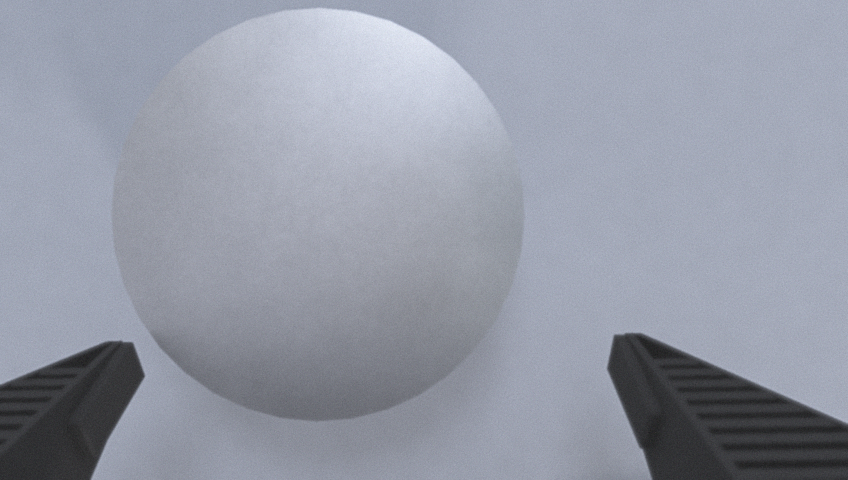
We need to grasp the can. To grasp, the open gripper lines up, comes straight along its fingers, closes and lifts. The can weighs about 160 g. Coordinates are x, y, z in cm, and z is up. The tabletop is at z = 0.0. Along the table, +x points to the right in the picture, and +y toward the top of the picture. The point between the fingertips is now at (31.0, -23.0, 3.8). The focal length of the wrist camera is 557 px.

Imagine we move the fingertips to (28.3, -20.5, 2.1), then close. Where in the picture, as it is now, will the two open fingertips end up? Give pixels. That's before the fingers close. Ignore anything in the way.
(59, 235) and (467, 229)

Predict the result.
A finger hits the can on the way in.
